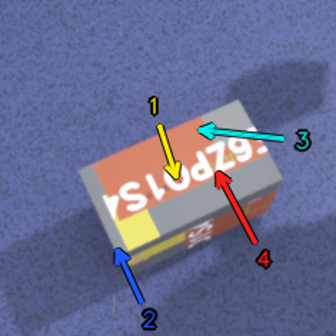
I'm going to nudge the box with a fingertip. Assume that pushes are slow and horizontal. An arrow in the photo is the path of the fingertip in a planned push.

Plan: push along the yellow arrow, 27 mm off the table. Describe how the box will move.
It slides along with almost no turn.
